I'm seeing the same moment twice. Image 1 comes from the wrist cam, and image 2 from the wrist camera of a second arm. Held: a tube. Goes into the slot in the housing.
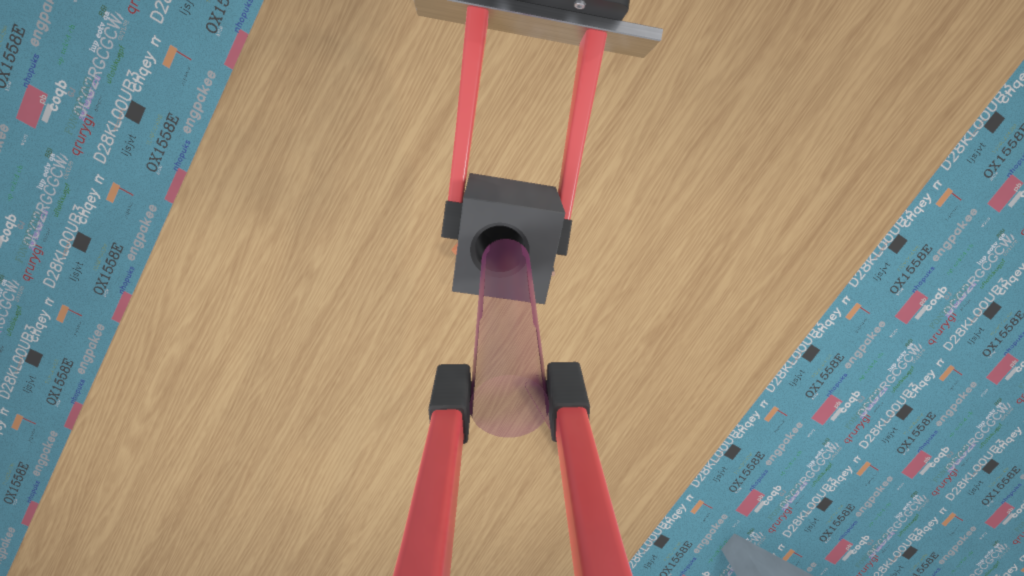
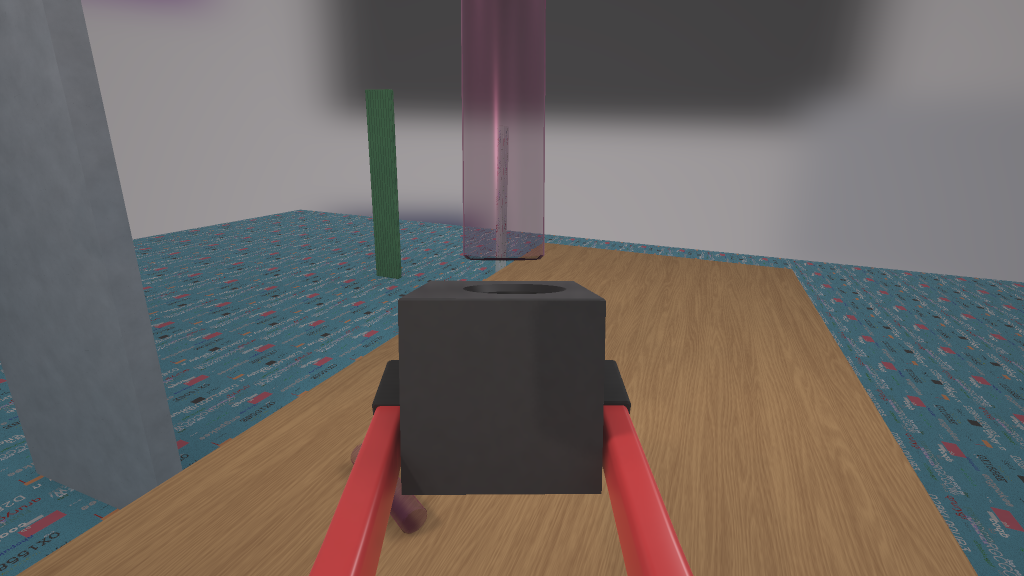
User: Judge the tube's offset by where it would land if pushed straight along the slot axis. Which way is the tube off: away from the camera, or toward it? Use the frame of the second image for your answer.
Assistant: away

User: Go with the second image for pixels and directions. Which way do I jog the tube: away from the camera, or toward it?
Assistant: toward

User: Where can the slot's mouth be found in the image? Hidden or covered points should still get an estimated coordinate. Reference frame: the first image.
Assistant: (499,250)

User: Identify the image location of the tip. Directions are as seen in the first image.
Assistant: (505,260)

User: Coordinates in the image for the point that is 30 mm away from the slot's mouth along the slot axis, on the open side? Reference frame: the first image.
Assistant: (499,279)

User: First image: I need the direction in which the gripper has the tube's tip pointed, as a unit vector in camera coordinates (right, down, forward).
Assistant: [-0.02, -0.45, 0.89]

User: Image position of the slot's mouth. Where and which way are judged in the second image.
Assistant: (514,288)

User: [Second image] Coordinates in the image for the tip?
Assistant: (503,259)

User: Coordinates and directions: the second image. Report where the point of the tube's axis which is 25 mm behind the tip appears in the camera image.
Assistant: (503,162)

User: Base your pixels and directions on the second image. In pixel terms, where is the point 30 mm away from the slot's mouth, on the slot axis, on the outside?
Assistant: (515,172)

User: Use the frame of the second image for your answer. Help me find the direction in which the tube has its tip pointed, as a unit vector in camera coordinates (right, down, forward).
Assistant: [0.00, 1.00, 0.09]

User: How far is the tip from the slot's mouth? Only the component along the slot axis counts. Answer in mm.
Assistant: 7.7 mm

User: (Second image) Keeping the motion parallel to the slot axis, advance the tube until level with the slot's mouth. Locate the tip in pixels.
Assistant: (503,288)

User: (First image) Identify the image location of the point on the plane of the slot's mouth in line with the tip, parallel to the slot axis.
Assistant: (505,254)
